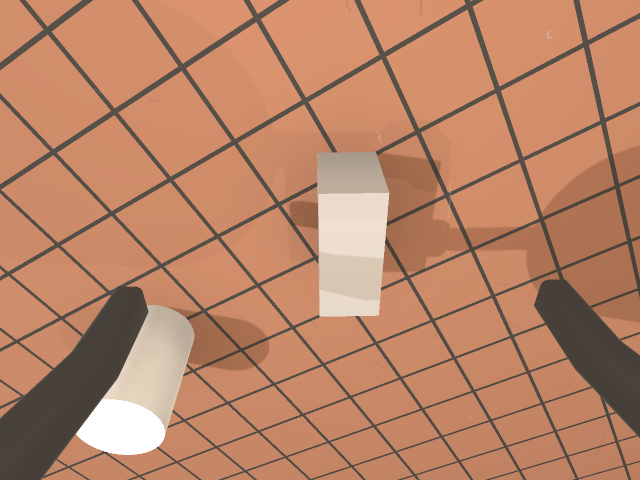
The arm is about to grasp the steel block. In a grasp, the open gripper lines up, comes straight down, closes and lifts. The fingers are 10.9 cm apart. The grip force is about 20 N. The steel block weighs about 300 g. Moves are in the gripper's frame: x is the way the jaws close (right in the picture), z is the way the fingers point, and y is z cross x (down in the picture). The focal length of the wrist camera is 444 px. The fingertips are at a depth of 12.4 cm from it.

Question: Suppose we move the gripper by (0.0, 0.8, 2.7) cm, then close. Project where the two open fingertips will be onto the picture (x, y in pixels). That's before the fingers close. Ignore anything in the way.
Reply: (175, 266) and (496, 261)

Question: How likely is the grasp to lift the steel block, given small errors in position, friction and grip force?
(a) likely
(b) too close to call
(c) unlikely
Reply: c

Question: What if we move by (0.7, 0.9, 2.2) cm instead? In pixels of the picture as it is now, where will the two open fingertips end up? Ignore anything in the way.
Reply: (194, 277) and (523, 272)

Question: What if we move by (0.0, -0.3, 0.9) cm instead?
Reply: (153, 274) and (526, 268)

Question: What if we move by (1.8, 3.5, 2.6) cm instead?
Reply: (237, 325) and (531, 320)
